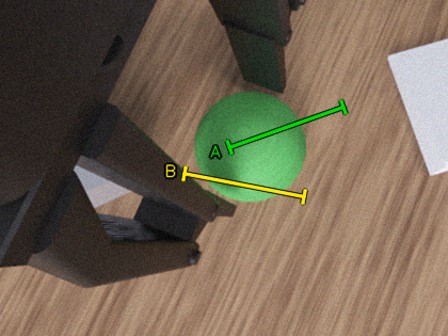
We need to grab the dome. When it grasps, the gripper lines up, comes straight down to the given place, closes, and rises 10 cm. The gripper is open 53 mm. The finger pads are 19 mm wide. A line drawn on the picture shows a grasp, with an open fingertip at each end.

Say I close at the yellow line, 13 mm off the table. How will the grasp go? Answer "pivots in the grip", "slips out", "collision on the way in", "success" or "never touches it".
slips out
